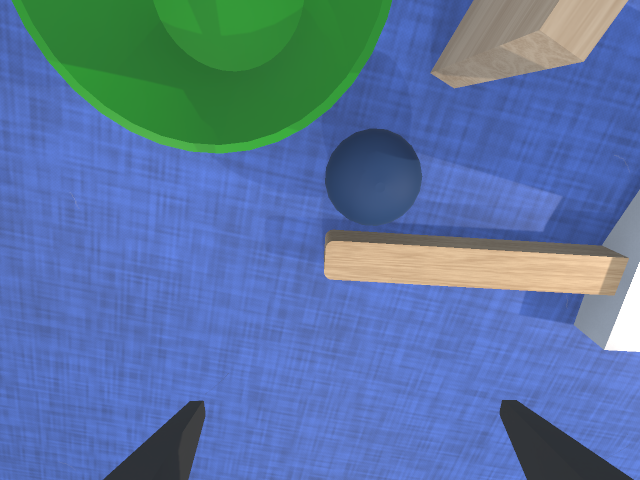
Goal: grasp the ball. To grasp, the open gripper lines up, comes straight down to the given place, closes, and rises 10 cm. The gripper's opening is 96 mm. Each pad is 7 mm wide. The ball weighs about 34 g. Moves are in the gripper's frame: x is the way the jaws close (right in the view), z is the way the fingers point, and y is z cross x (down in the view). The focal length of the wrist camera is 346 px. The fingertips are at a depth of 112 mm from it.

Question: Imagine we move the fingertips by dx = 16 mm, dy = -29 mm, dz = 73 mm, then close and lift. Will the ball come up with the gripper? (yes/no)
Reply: no

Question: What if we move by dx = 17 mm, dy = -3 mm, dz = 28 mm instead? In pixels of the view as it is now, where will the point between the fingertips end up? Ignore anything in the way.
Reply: (390, 346)

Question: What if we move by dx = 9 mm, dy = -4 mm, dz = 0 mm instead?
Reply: (382, 396)

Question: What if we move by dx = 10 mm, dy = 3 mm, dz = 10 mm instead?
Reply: (377, 392)

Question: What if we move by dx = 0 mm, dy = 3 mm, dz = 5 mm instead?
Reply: (350, 401)
